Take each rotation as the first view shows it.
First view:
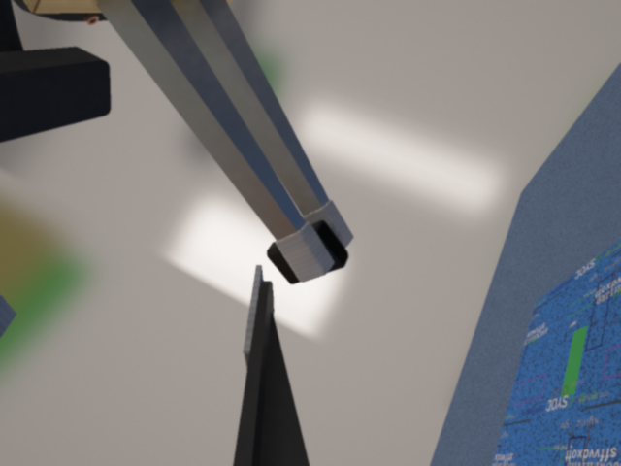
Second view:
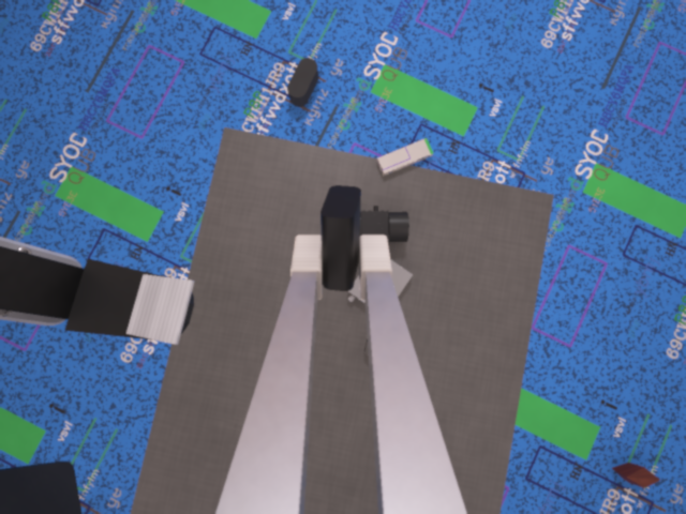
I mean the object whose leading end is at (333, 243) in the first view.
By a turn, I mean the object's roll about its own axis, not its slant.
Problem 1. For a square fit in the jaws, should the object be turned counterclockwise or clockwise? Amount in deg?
Clockwise, 8.8°
